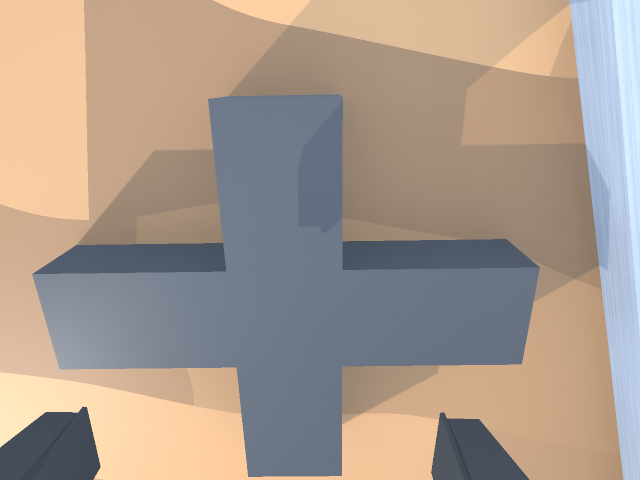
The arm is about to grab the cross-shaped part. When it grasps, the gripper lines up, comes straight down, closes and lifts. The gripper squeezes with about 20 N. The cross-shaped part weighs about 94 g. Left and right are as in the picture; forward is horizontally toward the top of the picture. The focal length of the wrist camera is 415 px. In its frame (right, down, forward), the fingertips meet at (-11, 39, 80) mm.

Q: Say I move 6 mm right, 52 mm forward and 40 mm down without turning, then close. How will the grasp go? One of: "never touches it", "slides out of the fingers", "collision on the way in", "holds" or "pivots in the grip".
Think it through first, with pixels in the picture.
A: Open fingertips: (163, 137) and (439, 142)
Their height above the table: 7 mm
Way in: clear.
The fingers overlap it by 12 mm from their tips.
Width at the pads: 27 mm
Once gripped, the pads press on it head-on.
Weight: about 94 g
Center of mass: (289, 302), 43 mm horizontally from the middle of where it's gripped
The pads can hold that.
Answer: holds
